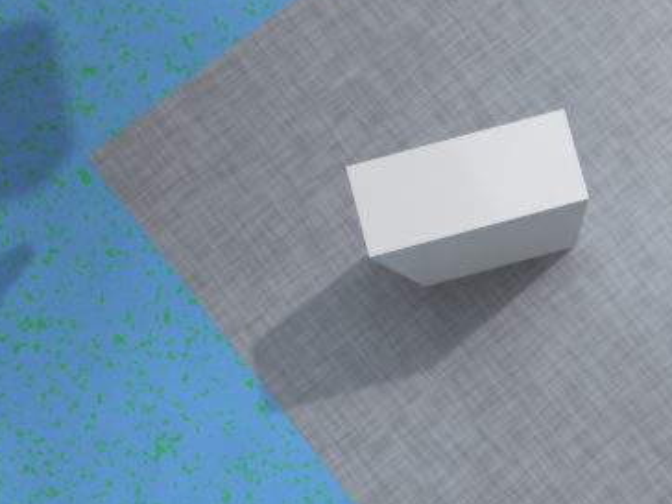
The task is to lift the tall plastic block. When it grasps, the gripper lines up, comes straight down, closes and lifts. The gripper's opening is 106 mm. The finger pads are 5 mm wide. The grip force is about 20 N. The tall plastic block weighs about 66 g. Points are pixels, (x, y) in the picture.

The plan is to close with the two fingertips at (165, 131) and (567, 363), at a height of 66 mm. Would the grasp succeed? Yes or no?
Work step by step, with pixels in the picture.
Way in: clear.
The fingers overlap it by 2 mm from their tips.
They only catch its edge, so the first finger pushes it aside.
Answer: No
